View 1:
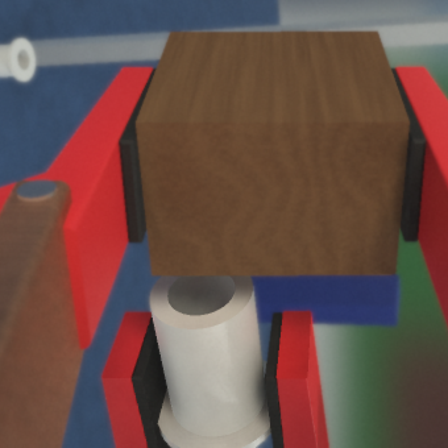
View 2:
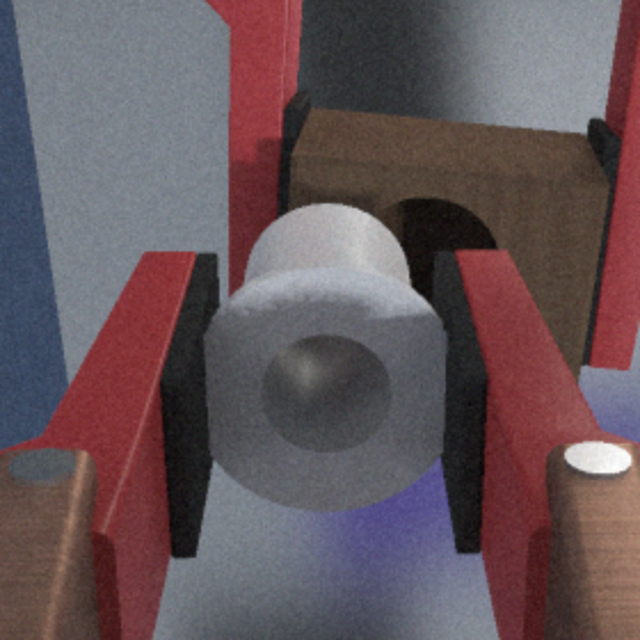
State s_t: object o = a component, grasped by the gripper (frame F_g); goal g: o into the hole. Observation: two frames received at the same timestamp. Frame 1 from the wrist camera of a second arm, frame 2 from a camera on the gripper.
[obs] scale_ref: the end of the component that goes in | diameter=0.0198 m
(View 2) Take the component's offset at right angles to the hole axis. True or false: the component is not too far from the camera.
True
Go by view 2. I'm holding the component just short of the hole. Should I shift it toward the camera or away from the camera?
I should shift it away from the camera.
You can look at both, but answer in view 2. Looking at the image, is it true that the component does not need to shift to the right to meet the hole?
No
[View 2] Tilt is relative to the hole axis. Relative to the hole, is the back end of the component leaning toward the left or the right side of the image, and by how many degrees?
Toward the right side, 4.3 degrees
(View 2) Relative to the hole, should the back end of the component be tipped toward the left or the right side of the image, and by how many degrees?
Toward the left side, 4.3 degrees
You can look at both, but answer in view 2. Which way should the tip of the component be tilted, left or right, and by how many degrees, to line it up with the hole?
Right, 4.3 degrees
